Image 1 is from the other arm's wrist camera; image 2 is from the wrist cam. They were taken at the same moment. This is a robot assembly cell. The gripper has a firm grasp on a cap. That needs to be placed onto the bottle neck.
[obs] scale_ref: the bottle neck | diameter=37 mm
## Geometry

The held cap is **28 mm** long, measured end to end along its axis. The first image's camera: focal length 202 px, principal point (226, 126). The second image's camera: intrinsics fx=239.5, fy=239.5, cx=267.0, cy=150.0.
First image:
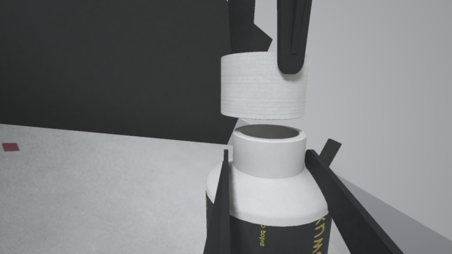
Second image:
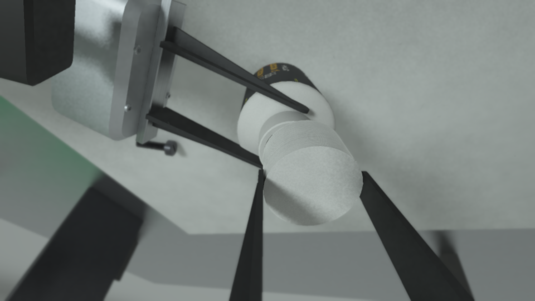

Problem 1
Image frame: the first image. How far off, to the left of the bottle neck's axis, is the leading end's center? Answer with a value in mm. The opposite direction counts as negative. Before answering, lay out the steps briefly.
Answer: Leading end at (261, 113), bottle neck at (268, 131)
Gap along the axis ≈ 8.7 mm
Pushed straight on, it lands at (261, 128)
Its miss has a component of 7.8 px left
Scale that way ≈ 1.92 px/mm
Offset = 7.8 / 1.92 = 4.1 mm
Final answer: 4.1

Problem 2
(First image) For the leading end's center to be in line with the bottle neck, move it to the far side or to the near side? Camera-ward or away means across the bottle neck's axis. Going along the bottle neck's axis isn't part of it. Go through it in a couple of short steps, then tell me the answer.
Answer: The first image: leading end at (261, 113), bottle neck at (268, 131)
The second image: leading end at (303, 157), bottle neck at (290, 151)
Let g be the gap along the axis, d the offset away from the first image's camera, and s the offset to the right in the first image
s ≈ -4.1 mm
In the first image it looks 9.4 mm out along the axis: 0.97 g + 0.23 d = 9.4
In the second image it looks 5.8 mm across the axis (right is positive): 0.68 d - 0.74 s = 5.8
Solving: g = 8.7 mm, d = 4.1 mm
Final answer: near side

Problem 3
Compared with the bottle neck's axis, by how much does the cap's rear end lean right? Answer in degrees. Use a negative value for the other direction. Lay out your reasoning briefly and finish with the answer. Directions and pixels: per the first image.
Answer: Leading end at (261, 113)
20 mm back along its center line: (263, 74)
If it were straight, that would be at (263, 74)
The difference has a component of 0.3 px right
At about 1.98 px/mm, that's 0.3 / 1.98 = 0.2 mm
Its rear end leans asin(0.2 / 20) = 1° that way, so its leading end points left
Final answer: 1
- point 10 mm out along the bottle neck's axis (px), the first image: (269, 112)
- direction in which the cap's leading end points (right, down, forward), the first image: [-0.01, 0.98, 0.20]
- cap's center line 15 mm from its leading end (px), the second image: (307, 173)
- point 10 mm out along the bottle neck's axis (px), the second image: (292, 160)
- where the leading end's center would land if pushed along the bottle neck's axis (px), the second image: (300, 150)
